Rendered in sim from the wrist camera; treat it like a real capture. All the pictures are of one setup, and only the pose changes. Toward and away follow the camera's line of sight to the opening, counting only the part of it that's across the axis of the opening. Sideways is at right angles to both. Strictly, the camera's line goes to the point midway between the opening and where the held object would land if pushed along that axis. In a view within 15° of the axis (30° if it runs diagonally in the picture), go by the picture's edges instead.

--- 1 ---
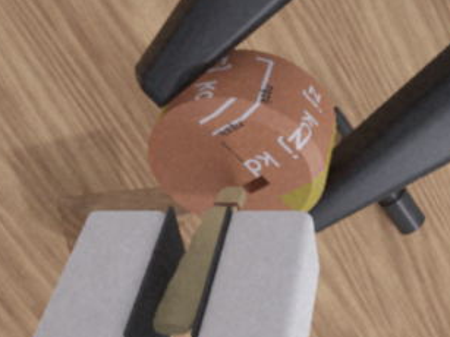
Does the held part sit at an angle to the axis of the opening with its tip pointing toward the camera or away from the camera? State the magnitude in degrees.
Toward, 5°
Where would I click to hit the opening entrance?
(256, 184)
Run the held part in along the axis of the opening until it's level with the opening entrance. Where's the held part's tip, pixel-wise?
(236, 185)
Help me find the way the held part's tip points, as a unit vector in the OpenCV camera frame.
[0.16, -0.67, 0.72]

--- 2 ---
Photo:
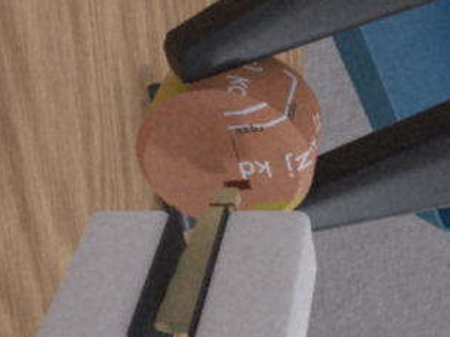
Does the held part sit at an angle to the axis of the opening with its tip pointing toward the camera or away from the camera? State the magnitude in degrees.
Toward, 6°
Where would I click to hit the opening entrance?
(237, 185)
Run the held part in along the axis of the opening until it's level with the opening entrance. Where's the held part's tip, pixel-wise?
(232, 181)
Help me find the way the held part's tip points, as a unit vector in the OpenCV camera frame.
[0.09, -0.66, 0.75]

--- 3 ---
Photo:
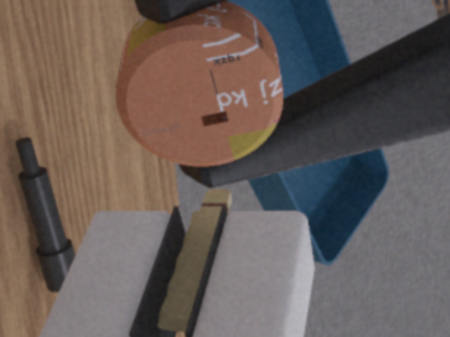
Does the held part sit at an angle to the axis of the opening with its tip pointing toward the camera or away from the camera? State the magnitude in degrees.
Toward, 9°
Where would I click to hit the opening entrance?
(214, 118)
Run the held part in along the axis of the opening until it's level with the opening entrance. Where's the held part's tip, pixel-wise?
(218, 131)
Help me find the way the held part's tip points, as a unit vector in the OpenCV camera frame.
[0.00, -0.64, 0.77]

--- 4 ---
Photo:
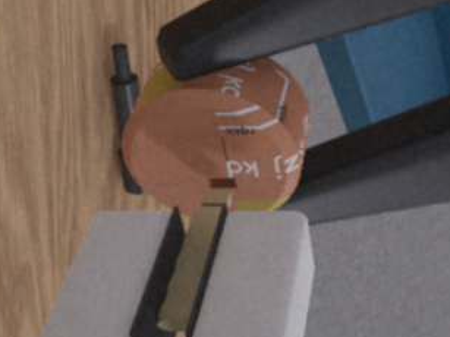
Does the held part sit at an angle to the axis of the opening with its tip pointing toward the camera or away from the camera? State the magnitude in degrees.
0°
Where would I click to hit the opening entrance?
(222, 183)
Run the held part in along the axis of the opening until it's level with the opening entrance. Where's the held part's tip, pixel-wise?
(222, 183)
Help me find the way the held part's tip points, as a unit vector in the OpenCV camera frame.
[0.00, -0.64, 0.77]

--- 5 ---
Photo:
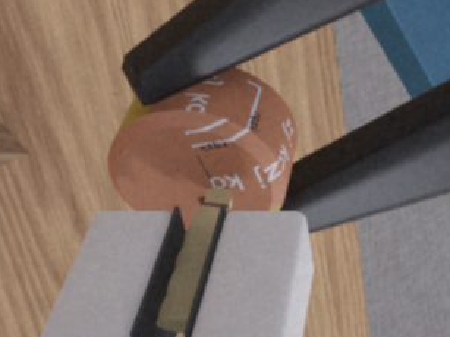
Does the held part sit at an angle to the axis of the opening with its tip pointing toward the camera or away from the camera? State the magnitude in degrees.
0°
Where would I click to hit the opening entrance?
(212, 200)
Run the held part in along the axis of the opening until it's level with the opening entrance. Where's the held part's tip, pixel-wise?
(221, 190)
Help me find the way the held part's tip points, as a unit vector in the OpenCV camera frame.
[0.01, -0.64, 0.76]

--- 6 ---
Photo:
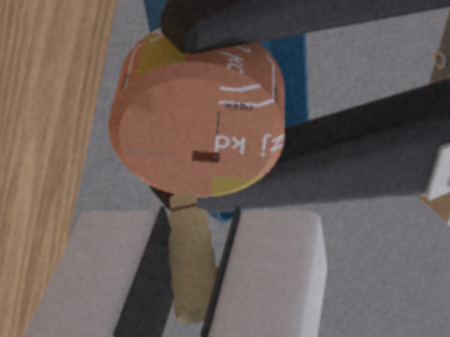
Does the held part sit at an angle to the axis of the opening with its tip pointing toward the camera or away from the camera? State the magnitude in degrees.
Away, 4°
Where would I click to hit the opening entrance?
(206, 156)
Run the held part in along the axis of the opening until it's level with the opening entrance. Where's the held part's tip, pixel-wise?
(187, 161)
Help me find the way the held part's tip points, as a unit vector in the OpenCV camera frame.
[-0.33, -0.56, 0.76]

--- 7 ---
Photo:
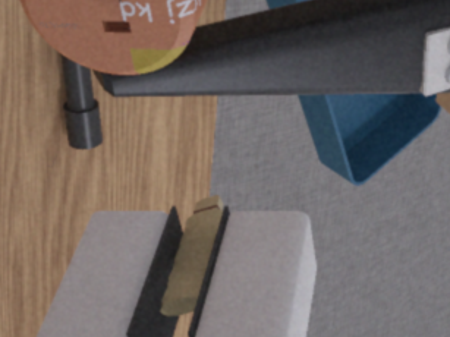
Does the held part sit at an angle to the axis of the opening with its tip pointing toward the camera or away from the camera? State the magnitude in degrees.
Away, 11°
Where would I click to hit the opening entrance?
(116, 27)
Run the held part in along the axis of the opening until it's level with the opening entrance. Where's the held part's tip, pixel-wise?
(234, 126)
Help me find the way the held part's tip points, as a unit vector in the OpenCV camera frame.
[-0.10, -0.47, 0.88]

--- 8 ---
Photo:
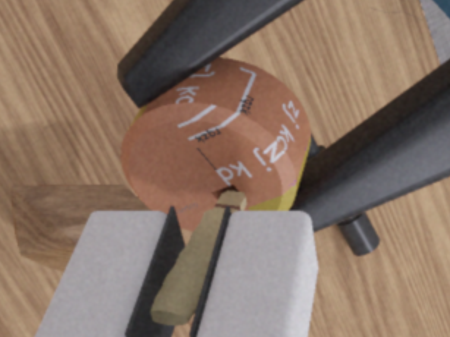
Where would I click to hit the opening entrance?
(226, 193)
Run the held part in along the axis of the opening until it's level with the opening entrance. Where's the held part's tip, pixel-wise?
(237, 193)
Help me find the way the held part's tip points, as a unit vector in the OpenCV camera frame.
[0.16, -0.58, 0.80]
